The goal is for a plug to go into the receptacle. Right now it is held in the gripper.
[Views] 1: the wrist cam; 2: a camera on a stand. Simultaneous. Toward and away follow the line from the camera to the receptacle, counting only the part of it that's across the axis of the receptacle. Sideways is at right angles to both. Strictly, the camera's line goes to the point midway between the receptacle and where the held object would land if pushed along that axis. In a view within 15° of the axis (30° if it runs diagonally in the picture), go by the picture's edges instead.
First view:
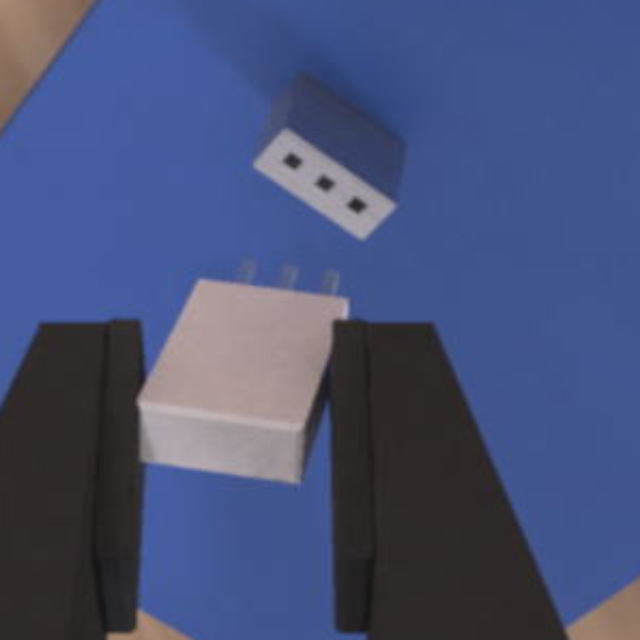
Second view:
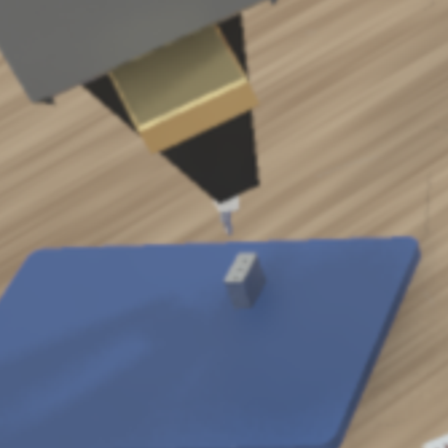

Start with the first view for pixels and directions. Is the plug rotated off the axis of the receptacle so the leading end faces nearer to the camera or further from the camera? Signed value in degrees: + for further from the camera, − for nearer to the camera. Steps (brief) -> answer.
If it were straight, the plug would be seen about 39° from end-on
It's seen about 28° from end-on
Its tail end leans 39 - 28 = 11° nearer to the camera, so its leading end points further from the camera
Answer: 11
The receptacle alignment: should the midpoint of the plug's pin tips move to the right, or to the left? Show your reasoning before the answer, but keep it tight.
Leading end at (290, 271), receptacle at (324, 185)
Gap along the axis ≈ 9.1 mm
Pushed straight in, it lands at (313, 182)
Its miss has a component of 11.6 px to the left
Scale that way ≈ 15.8 px/mm
Offset = 11.6 / 15.8 = 0.7 mm
Answer: Right
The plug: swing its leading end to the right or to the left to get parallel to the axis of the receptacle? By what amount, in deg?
Left, 4 degrees
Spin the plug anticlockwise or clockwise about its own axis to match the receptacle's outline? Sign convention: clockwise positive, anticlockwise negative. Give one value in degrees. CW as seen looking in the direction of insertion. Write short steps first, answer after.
Across its leading end, its midline runs from (243, 265) to (338, 277)
Matched to the receptacle, that would run from (252, 241) to (328, 301)
So it's rolled about 34° anticlockwise
Answer: 34
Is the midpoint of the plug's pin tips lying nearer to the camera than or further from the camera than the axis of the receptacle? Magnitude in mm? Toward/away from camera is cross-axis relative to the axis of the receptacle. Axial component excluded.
0.0 mm
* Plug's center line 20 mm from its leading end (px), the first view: (219, 441)
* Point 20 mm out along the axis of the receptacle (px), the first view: (272, 396)
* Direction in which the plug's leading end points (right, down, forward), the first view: [0.19, -0.53, 0.83]
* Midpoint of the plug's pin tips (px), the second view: (226, 228)
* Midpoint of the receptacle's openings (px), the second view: (240, 267)
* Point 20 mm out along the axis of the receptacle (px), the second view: (209, 183)
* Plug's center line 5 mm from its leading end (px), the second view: (224, 205)
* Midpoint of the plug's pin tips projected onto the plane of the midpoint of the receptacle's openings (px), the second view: (240, 265)
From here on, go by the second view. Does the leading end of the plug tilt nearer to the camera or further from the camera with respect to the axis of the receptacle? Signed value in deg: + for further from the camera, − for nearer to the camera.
-3
